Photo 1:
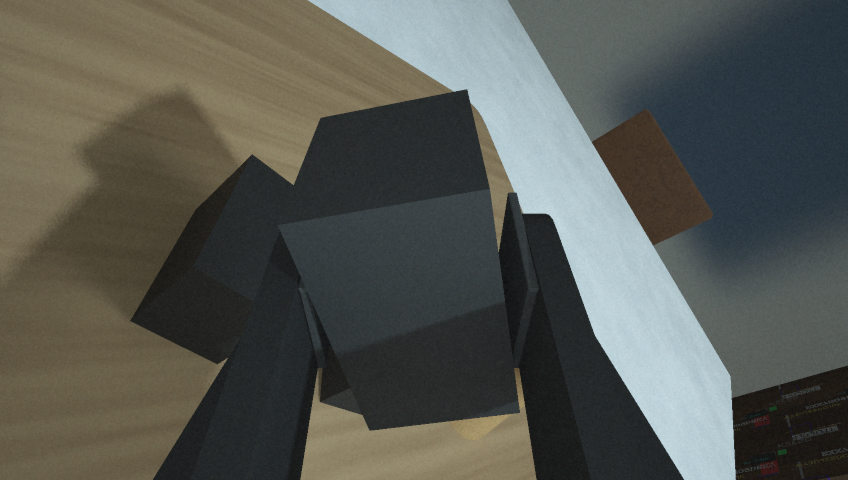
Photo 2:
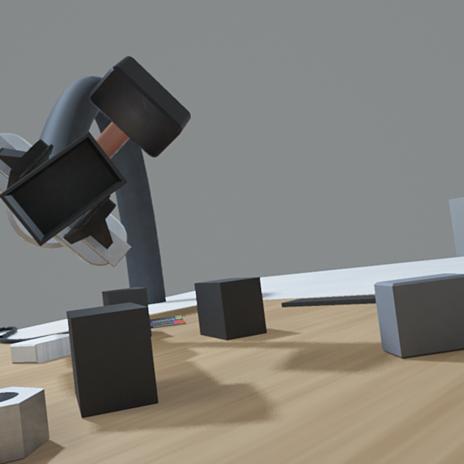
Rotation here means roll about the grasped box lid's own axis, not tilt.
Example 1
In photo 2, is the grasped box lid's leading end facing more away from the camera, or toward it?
Toward

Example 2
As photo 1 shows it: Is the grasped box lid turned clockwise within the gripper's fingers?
No

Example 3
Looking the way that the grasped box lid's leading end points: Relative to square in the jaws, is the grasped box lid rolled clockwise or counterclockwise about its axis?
Counterclockwise

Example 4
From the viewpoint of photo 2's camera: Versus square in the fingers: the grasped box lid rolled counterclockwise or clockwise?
Clockwise

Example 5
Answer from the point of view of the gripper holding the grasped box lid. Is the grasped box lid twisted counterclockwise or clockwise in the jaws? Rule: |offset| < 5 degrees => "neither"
Counterclockwise
